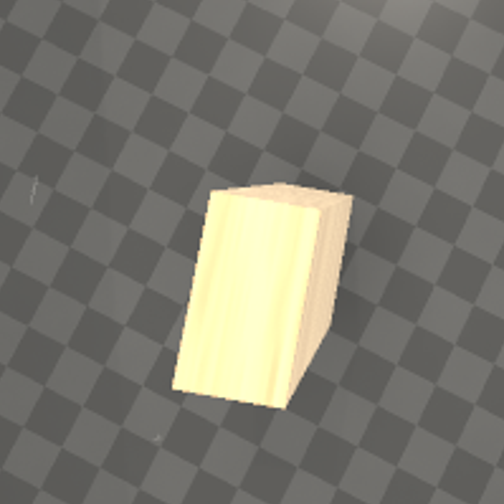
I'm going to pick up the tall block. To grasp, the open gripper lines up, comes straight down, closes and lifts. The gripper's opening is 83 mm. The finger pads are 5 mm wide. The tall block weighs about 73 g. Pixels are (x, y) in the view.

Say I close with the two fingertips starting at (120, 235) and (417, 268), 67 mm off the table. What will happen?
It's held firmly, and lifts cleanly.
